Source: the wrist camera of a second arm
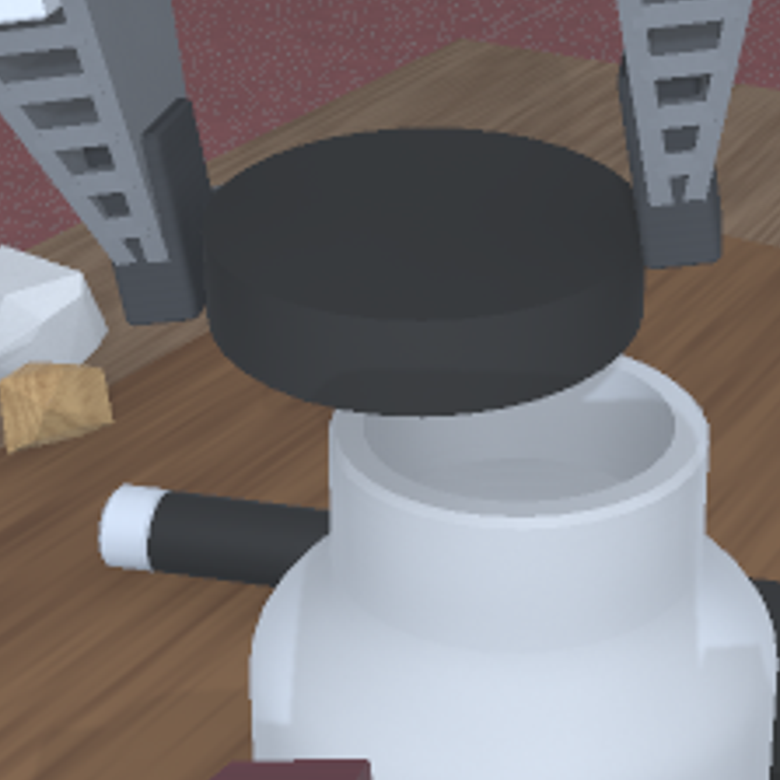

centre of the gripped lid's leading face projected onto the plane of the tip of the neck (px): (429, 414)
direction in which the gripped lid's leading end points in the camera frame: [-0.04, 0.92, 0.39]
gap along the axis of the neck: 15.8 mm
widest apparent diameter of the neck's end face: 365 px
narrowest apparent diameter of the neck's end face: 176 px
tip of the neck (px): (520, 419)
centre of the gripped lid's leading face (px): (428, 301)
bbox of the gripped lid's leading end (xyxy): [208, 209, 641, 418]
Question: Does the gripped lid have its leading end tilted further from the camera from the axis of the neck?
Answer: yes
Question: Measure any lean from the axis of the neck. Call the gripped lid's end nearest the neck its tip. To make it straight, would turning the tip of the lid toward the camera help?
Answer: Yes
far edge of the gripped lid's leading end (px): (434, 209)
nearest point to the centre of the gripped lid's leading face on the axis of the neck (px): (521, 307)
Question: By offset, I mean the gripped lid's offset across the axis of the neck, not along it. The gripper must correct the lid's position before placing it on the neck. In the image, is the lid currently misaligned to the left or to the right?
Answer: To the left
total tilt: 4°
